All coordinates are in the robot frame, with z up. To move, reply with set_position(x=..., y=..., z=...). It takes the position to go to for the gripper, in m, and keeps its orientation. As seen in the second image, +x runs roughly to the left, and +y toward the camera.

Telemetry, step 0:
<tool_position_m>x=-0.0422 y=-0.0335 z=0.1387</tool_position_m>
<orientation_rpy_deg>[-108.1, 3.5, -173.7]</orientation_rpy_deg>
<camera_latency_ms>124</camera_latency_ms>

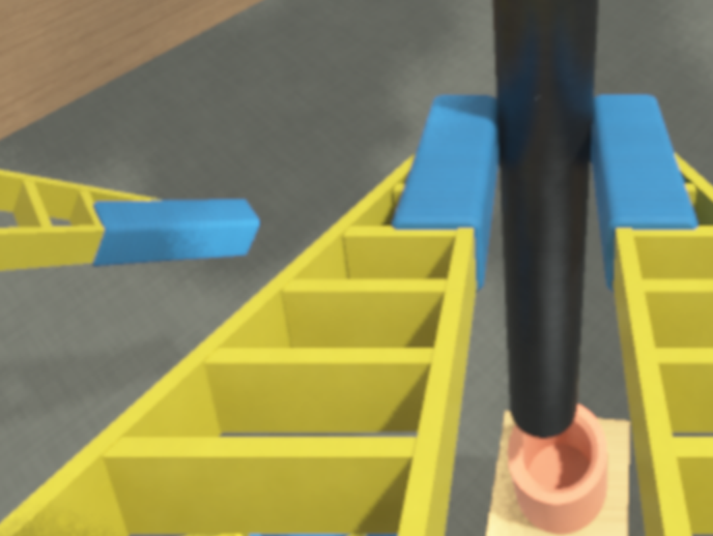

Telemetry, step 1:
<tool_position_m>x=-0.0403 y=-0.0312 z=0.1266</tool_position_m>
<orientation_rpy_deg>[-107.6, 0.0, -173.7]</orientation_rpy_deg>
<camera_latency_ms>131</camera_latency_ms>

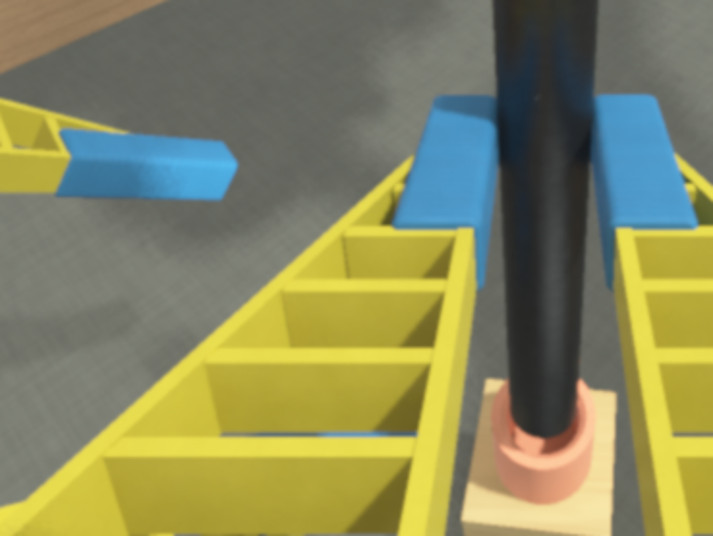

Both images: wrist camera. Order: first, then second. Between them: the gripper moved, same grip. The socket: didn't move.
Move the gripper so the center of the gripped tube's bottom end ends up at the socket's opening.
set_position(x=-0.0401, y=-0.0331, z=0.1193)
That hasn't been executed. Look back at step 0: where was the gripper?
x=-0.0422 y=-0.0335 z=0.1387
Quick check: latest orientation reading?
[-107.6, 0.0, -173.7]
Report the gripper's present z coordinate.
0.1266 m
